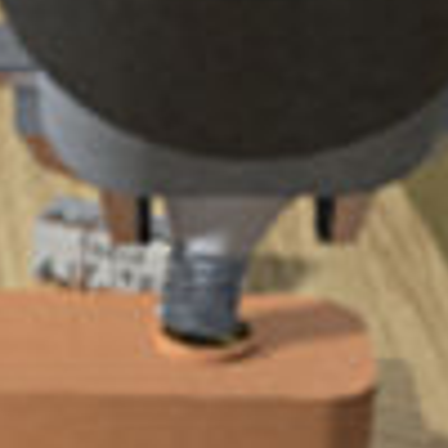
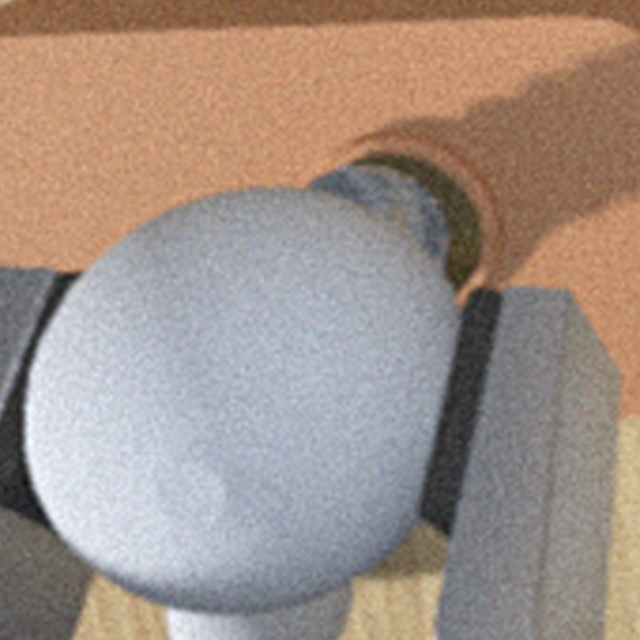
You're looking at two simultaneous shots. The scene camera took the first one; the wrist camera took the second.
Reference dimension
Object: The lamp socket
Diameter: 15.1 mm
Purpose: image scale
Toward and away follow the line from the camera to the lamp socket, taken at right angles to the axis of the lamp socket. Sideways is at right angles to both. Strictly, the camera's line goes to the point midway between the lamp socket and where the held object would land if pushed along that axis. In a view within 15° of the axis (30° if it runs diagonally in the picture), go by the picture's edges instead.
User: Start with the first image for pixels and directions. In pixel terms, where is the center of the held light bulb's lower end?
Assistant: (195, 322)

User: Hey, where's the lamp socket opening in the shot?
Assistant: (207, 330)

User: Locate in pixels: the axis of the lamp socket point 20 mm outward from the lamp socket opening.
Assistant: (214, 218)

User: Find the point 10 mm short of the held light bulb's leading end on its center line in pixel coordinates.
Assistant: (207, 265)

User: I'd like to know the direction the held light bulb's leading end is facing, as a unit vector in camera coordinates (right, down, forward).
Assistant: [-0.21, 0.90, 0.37]

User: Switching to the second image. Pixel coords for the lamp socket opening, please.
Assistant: (396, 234)

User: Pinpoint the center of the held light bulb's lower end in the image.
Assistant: (368, 239)

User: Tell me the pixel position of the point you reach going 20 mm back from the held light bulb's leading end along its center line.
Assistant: (305, 331)

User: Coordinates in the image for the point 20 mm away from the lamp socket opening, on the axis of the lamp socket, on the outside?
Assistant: (301, 353)

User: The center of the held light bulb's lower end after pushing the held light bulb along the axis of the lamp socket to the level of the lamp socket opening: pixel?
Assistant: (374, 232)

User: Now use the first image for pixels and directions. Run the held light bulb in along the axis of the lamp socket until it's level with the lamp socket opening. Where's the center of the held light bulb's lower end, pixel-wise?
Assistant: (195, 329)

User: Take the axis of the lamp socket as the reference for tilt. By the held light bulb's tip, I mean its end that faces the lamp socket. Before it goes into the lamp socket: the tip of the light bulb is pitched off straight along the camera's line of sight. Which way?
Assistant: Toward the lens

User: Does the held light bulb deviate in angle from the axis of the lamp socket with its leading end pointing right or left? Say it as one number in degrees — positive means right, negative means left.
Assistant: -8

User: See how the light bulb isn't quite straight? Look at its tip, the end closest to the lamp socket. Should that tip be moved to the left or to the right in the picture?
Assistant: Right
